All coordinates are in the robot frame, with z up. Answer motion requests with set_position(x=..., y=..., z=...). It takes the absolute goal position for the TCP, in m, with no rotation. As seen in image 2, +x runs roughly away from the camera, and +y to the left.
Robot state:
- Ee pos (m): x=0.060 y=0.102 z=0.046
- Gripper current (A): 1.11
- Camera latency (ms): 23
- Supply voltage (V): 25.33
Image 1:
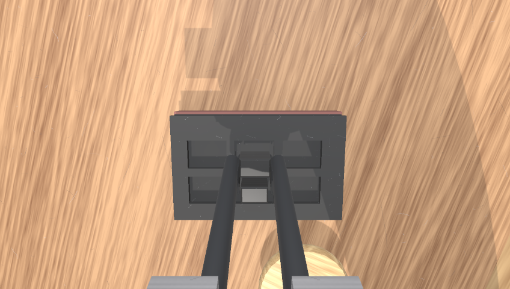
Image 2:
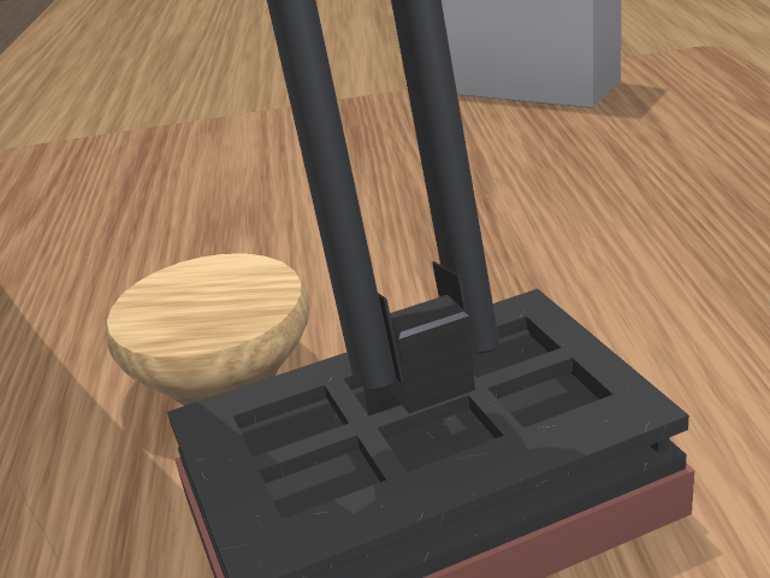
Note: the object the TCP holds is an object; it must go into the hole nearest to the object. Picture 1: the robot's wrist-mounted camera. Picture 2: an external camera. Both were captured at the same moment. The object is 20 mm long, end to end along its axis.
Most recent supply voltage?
25.33 V

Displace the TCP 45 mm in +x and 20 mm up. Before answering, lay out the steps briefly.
Now at x=0.060 y=0.102 z=0.046
Move by x=0.045 y=0.000 z=0.020
x: 0.060 + 0.045 = 0.105
y: 0.102 + 0.000 = 0.102
z: 0.046 + 0.020 = 0.066
So: set_position(x=0.105, y=0.102, z=0.066)
